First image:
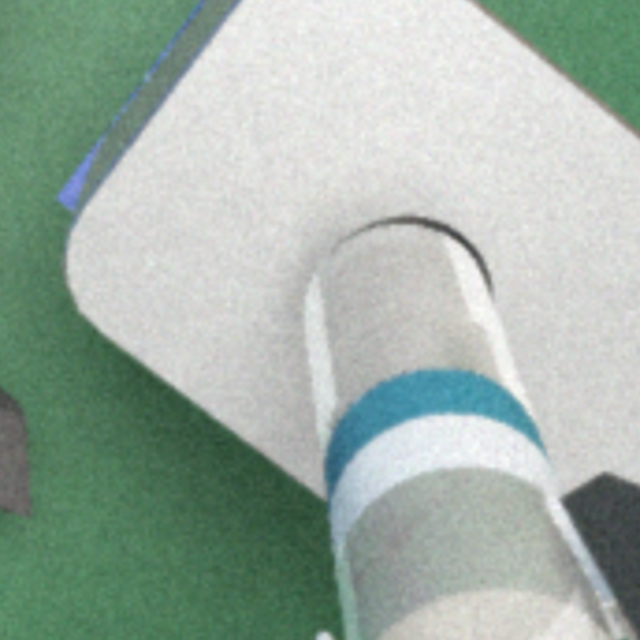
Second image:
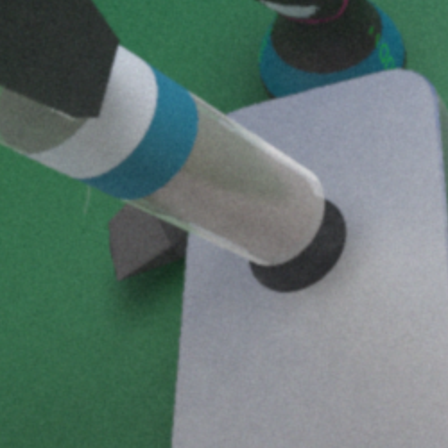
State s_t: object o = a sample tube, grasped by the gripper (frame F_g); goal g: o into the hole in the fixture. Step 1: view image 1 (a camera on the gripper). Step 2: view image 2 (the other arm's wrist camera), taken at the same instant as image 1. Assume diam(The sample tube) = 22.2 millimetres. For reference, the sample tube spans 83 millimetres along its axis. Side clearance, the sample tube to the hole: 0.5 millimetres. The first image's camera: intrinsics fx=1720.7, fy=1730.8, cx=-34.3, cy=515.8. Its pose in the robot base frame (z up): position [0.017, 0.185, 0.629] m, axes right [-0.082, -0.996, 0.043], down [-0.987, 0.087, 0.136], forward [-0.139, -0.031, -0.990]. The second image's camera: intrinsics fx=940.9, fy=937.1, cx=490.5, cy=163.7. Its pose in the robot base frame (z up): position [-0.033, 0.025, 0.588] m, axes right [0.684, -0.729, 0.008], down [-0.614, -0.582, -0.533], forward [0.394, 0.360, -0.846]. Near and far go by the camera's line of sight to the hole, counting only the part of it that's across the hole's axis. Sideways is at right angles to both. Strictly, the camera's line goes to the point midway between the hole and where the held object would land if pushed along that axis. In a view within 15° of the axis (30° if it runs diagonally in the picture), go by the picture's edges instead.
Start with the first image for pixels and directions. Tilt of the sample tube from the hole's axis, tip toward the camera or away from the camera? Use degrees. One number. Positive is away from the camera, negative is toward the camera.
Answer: -9
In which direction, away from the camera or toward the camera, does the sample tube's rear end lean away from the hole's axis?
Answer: away
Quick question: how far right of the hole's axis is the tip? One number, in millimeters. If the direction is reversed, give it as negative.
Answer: -1
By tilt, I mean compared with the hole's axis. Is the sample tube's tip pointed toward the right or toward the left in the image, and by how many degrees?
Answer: Toward the right, 4°
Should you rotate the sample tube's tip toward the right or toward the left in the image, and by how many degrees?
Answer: Toward the left, 4°
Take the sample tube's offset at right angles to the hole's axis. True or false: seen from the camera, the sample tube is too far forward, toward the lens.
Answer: True
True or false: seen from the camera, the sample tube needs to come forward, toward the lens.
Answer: False
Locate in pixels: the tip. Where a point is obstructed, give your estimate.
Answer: [393, 305]
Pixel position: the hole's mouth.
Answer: [401, 304]
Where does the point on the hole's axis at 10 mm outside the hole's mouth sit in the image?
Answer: [410, 324]
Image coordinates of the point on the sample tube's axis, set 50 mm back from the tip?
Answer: [441, 505]
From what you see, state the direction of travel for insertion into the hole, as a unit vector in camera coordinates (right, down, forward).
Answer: [0.13, -0.36, 0.92]
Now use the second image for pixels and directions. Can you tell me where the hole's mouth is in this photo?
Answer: [297, 242]
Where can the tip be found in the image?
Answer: [281, 215]
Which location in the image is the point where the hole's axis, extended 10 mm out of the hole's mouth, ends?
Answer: [275, 222]
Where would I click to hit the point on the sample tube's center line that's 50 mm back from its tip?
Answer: [109, 119]
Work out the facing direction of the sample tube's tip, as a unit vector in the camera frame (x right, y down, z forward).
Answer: [0.38, 0.37, 0.85]
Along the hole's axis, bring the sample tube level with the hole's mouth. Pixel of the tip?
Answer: [298, 231]
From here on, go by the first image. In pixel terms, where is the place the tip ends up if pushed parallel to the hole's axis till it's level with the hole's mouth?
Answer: [387, 290]
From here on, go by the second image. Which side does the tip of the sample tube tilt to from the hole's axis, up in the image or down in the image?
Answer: up
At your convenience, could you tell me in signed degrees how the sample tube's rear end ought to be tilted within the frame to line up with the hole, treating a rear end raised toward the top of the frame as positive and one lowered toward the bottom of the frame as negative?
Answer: +9°
